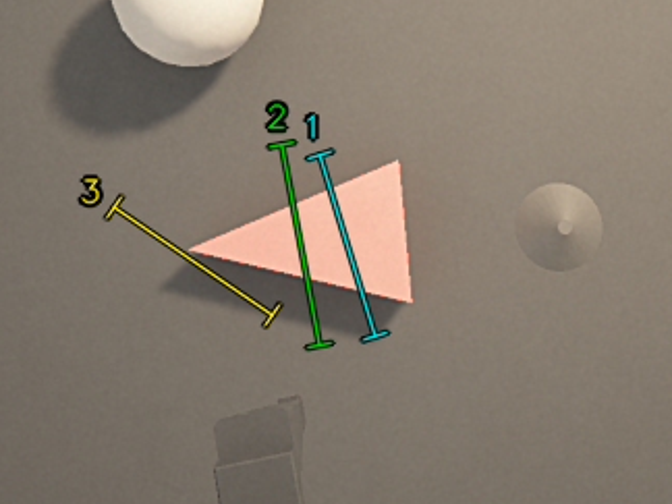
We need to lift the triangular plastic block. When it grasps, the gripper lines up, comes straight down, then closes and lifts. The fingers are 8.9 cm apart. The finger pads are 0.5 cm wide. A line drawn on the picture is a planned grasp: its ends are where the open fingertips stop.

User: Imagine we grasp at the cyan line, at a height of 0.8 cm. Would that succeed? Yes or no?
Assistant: Yes
